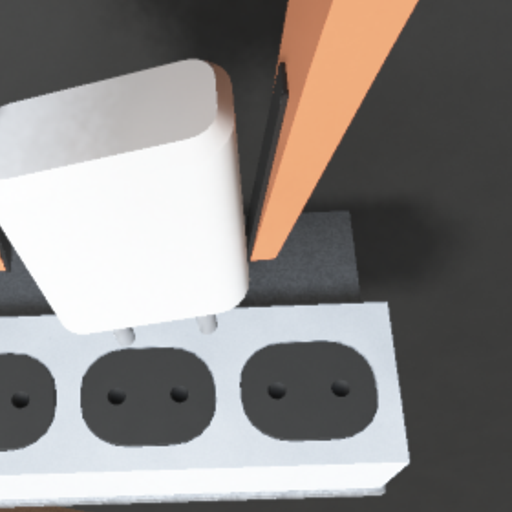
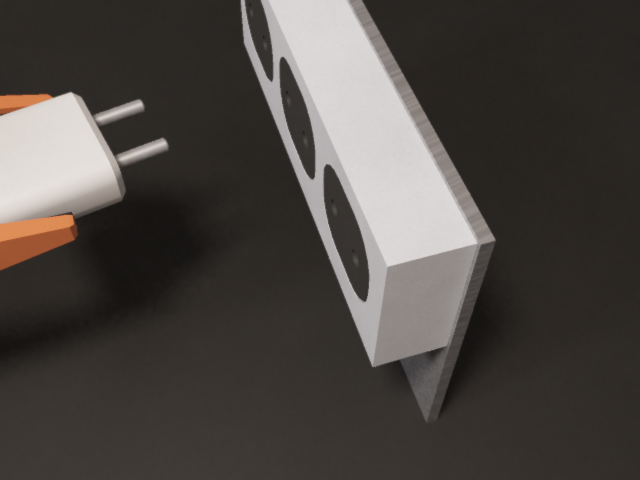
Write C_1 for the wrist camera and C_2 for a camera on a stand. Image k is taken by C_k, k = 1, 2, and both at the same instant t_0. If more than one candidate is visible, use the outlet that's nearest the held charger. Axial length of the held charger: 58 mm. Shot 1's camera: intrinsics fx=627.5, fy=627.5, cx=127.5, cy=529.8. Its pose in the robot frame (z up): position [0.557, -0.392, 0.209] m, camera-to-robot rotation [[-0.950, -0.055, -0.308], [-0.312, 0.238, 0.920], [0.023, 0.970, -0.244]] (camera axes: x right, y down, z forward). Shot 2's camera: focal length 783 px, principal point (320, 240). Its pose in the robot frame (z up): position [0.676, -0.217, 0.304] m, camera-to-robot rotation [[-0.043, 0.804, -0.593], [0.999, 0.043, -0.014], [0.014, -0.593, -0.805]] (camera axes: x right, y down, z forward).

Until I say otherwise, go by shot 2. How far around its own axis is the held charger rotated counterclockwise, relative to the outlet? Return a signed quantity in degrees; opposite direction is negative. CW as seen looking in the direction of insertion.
0
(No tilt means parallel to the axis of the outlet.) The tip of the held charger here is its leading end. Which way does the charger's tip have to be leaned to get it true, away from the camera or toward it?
Toward
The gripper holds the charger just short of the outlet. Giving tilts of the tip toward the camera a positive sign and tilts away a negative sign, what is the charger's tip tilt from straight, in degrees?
-9°
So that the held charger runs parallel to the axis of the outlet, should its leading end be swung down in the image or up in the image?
Down
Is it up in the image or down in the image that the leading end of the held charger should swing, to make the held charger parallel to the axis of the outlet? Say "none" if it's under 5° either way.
Down
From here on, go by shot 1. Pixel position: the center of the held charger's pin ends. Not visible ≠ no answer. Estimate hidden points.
(166, 333)
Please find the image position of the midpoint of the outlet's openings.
(148, 395)
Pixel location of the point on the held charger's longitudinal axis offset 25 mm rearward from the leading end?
(143, 265)
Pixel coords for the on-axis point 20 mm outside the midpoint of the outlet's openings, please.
(147, 362)
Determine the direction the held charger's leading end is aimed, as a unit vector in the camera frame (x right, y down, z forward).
[0.24, 0.22, 0.95]
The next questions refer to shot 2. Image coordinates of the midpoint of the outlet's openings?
(296, 118)
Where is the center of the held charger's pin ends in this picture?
(154, 124)
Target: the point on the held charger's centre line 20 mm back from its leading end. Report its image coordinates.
(92, 146)
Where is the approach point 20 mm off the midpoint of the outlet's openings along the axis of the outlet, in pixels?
(236, 131)
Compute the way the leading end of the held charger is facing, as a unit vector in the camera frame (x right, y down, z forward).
[0.87, -0.38, 0.31]
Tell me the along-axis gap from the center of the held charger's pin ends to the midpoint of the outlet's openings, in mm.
44.3
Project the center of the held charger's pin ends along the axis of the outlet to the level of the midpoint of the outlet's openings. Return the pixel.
(292, 95)
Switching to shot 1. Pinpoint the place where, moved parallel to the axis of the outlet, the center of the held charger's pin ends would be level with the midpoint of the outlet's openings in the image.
(162, 414)
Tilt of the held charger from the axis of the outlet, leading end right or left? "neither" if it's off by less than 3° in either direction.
Right
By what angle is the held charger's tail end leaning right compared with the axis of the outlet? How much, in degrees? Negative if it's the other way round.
-12
